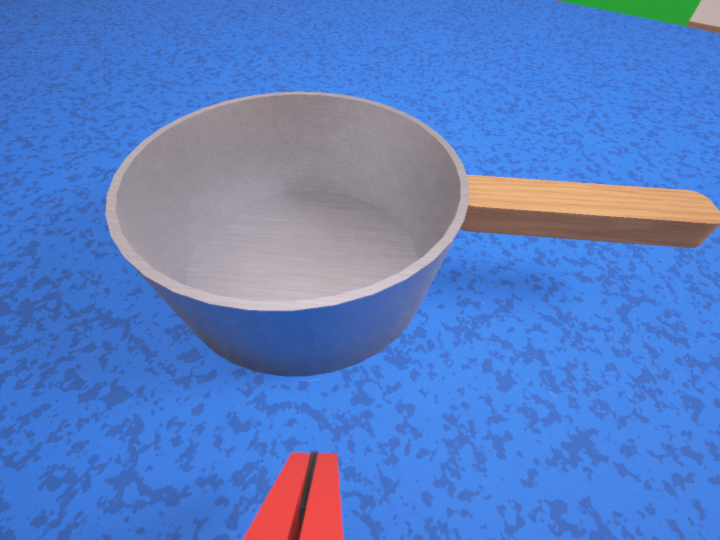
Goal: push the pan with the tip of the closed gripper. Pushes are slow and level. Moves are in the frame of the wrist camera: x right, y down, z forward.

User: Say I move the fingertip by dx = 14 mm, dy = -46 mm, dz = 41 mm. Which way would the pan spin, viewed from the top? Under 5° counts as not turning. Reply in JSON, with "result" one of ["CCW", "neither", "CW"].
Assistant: {"result": "CCW"}

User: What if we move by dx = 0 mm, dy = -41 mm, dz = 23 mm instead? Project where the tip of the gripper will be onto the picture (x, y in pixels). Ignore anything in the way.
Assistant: (321, 318)
